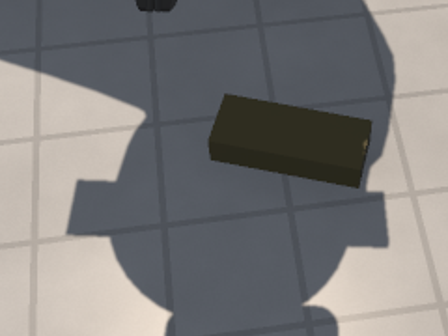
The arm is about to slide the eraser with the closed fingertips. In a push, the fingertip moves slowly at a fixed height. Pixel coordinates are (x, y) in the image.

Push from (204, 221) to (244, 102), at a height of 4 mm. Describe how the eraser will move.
It slides, and turns clockwise by about 55° (seen from above).

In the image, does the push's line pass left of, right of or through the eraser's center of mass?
Left of it

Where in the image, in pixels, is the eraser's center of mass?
(291, 140)
